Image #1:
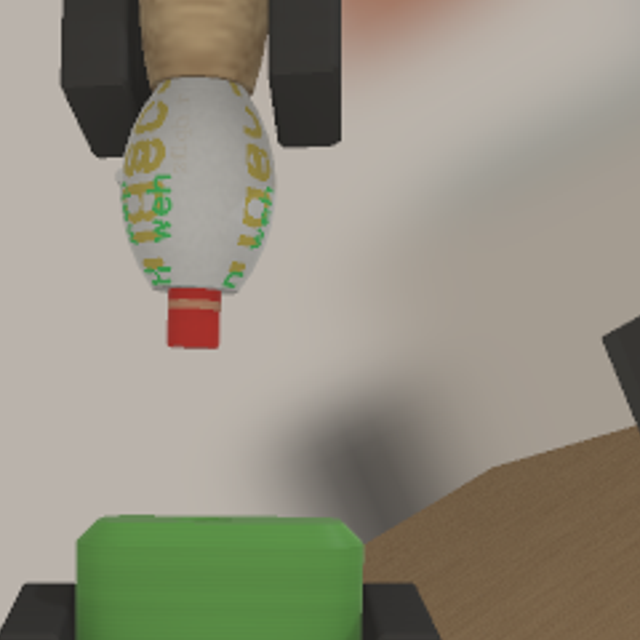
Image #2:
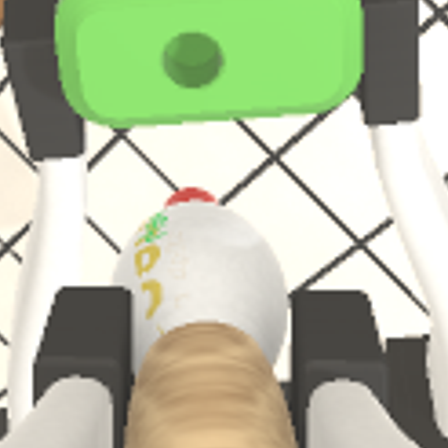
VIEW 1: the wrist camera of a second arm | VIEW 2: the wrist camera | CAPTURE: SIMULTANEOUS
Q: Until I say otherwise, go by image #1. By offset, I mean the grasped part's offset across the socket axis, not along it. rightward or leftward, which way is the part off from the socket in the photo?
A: leftward
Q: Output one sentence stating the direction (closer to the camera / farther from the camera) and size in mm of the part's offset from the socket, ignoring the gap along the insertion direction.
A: The part is 7.2 mm closer to the camera.
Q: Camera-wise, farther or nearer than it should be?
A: Nearer
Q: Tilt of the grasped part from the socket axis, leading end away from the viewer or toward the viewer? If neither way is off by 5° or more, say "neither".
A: neither
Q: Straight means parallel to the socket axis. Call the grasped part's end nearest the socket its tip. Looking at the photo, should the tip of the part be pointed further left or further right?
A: It should be pointed further right.
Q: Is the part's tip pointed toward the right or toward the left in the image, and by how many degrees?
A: Toward the left, 1.9°
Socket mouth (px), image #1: [202, 519]
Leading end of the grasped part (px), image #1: [192, 347]
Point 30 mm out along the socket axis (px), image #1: [204, 262]
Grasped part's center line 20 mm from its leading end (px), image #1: [199, 159]
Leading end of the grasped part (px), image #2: [191, 210]
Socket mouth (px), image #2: [192, 62]
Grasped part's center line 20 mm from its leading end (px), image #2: [200, 325]
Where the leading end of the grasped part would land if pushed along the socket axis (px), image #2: [190, 121]
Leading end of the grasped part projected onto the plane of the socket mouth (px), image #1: [192, 523]
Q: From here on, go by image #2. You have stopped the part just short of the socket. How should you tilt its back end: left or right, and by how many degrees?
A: Left, 2.0°
